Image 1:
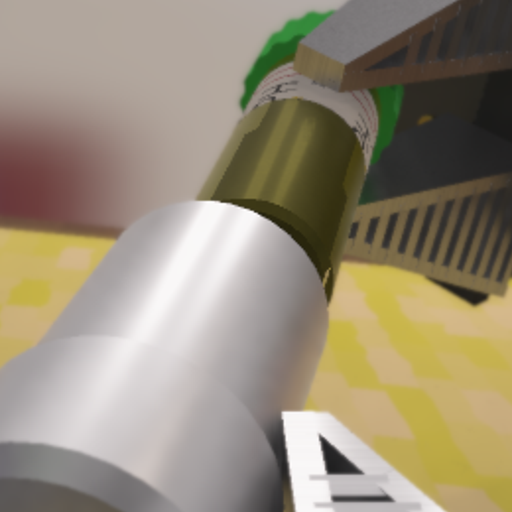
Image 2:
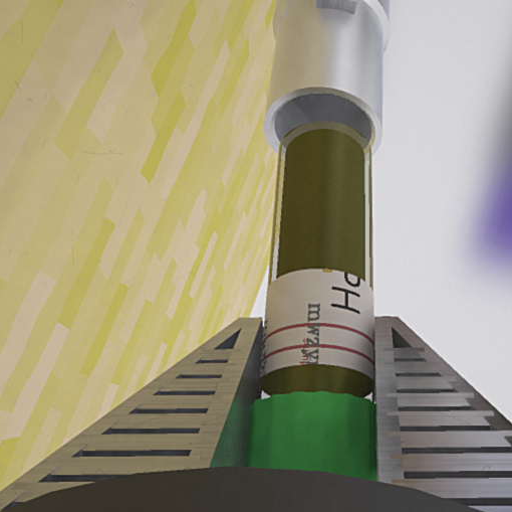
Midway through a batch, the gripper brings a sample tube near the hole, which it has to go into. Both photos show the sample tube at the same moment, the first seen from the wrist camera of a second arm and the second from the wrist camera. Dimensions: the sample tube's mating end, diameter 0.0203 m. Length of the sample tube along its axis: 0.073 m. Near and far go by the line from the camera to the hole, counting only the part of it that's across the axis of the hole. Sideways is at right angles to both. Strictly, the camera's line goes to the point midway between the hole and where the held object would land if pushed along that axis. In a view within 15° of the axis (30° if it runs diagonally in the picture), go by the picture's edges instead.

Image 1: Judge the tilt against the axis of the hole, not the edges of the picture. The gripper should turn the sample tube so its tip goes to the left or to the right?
So the tip goes to the left.

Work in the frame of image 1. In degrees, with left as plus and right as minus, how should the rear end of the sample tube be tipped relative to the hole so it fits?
-2°

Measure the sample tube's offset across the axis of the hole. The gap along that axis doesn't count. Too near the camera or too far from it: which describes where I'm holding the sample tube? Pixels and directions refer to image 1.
Too near the camera.

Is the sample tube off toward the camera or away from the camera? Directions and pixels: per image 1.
toward the camera

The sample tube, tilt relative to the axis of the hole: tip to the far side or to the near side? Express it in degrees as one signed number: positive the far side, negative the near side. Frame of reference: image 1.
1
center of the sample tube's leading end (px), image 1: [247, 280]
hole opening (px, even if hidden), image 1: [211, 311]
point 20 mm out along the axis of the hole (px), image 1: [247, 242]
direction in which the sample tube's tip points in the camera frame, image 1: [-0.22, 0.46, -0.86]
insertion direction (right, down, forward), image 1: [-0.24, 0.43, -0.87]
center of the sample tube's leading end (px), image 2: [325, 151]
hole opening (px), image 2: [323, 133]
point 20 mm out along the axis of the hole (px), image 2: [317, 202]
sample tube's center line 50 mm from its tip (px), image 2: [318, 363]
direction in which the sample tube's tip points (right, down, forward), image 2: [-0.01, -0.87, 0.50]
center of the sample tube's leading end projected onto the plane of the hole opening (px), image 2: [327, 125]
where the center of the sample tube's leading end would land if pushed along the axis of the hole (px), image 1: [233, 308]

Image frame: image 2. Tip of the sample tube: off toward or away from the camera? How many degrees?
Toward, 2°
